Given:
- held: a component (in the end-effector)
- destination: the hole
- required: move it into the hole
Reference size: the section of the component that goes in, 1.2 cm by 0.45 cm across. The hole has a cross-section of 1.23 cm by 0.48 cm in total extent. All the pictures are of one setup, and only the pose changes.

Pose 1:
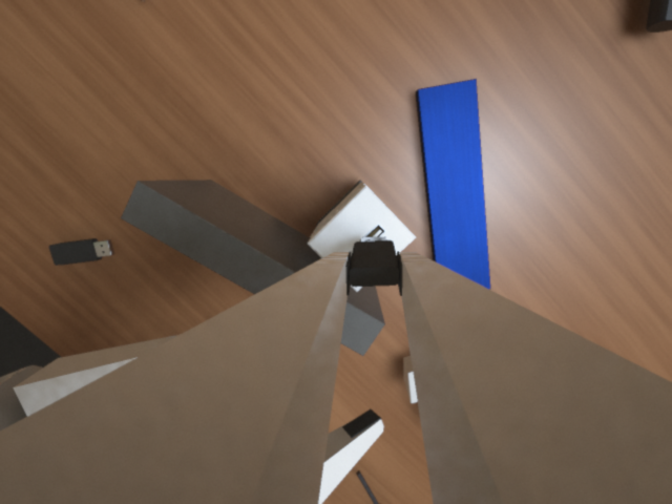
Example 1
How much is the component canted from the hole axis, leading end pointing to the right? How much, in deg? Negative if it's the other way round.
4
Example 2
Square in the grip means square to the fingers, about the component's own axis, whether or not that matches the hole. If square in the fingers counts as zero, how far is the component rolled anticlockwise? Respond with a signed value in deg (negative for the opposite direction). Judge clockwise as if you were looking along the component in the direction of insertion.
2
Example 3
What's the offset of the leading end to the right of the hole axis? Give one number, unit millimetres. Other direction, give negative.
0.1
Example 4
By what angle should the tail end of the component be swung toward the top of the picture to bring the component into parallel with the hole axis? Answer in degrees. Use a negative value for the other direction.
4

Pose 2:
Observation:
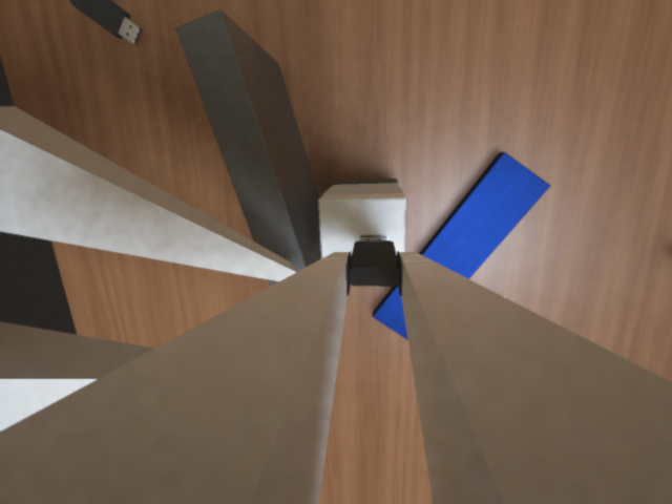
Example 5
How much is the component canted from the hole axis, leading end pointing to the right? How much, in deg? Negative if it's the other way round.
0
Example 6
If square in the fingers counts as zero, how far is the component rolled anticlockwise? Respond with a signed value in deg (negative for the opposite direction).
0
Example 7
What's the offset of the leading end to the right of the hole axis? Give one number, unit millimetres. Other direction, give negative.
0.0
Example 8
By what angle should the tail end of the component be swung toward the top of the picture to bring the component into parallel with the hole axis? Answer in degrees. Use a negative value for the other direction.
0

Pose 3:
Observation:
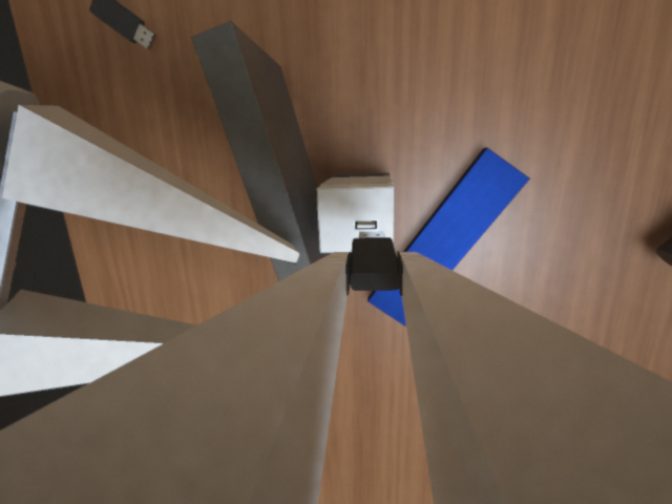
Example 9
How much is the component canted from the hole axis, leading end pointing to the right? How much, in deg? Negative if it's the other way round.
-2
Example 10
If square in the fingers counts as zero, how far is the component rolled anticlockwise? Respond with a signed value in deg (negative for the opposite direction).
0
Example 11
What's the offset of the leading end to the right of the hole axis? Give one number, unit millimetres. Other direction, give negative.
3.1
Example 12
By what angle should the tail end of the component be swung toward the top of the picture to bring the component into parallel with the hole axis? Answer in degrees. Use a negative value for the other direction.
6

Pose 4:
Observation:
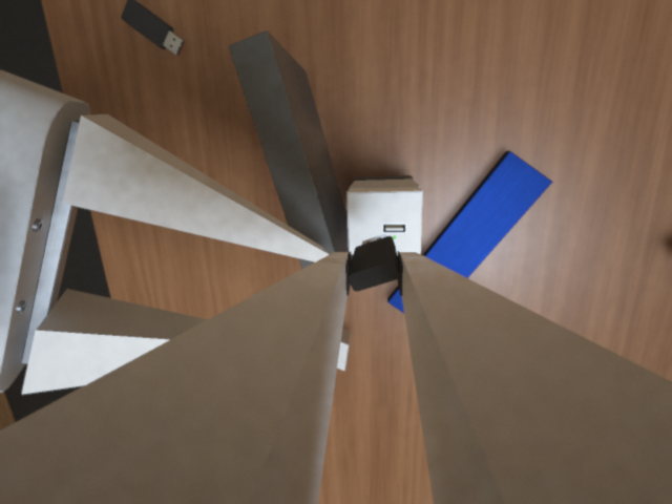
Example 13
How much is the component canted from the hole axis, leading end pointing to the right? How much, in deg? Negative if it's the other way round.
0
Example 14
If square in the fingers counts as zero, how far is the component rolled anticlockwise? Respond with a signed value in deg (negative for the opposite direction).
19
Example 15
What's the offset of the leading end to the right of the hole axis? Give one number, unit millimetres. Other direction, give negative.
-10.2
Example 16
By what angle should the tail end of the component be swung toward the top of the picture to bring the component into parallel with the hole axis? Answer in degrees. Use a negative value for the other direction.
0

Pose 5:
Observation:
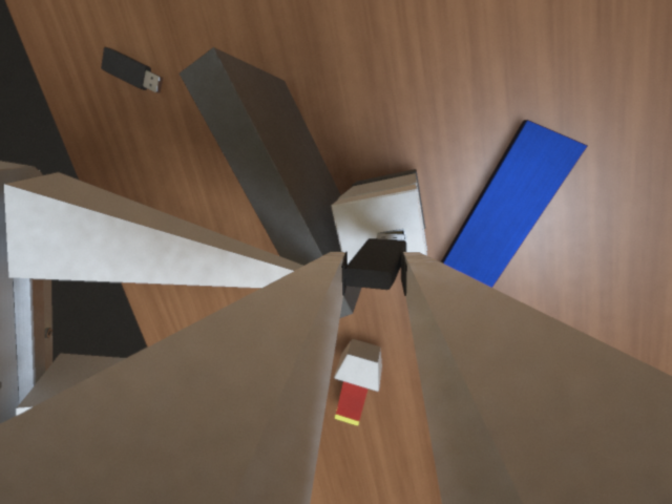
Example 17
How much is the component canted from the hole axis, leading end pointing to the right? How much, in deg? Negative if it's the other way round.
6
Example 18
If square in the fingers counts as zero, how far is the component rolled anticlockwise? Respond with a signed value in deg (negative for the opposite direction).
0
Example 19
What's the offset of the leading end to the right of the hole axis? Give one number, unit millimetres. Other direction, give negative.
0.0
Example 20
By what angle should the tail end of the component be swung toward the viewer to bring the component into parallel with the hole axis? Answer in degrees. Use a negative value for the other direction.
3

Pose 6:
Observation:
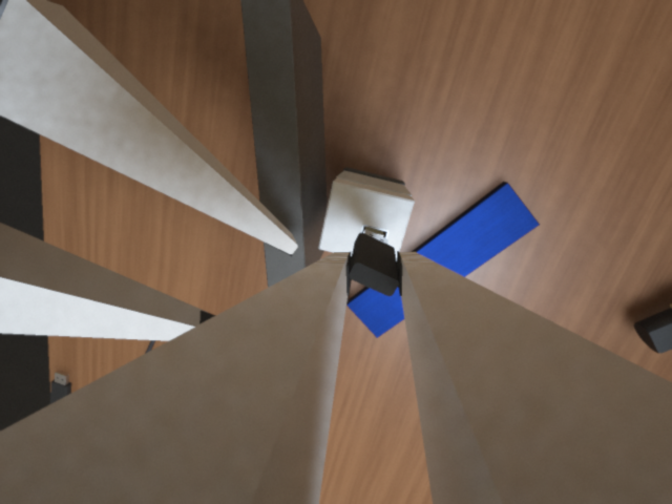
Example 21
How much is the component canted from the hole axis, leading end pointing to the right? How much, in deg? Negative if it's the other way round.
0
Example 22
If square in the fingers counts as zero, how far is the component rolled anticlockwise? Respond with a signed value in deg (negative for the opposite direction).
-26
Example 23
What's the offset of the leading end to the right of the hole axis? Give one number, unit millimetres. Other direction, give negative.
0.0
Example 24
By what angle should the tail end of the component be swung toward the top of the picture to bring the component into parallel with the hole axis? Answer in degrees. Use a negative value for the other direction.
3
